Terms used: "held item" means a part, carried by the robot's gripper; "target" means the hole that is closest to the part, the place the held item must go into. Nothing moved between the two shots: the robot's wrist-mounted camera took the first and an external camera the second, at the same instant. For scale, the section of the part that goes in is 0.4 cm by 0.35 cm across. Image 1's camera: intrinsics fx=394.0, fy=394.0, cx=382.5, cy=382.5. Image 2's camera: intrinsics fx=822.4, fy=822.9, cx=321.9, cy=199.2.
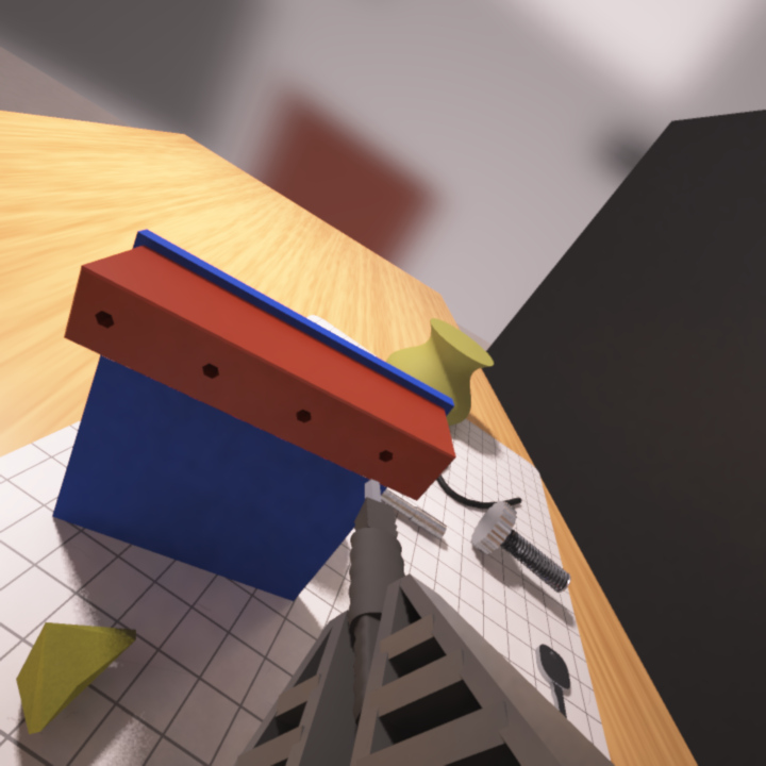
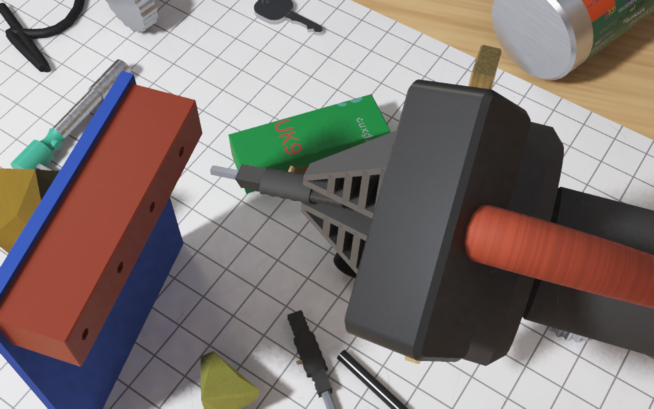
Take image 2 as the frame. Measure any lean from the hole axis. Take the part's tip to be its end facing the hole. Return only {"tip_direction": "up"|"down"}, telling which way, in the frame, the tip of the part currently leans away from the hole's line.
{"tip_direction": "down"}
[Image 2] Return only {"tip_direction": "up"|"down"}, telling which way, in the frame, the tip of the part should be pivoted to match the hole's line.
{"tip_direction": "up"}
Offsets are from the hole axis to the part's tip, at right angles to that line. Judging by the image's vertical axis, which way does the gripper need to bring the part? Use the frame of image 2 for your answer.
Up
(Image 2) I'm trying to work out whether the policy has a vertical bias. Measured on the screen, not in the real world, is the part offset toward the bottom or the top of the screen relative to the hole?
Bottom
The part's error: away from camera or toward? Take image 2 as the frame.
Toward the camera.
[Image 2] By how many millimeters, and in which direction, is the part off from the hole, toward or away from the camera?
2 mm toward the camera
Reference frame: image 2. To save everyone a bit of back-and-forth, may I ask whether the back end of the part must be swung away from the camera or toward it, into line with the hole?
Away
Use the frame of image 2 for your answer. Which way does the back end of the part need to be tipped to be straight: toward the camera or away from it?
The back end needs to be tipped away from the camera.
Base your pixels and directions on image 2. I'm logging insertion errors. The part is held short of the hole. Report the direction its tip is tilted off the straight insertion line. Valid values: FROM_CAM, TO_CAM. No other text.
FROM_CAM
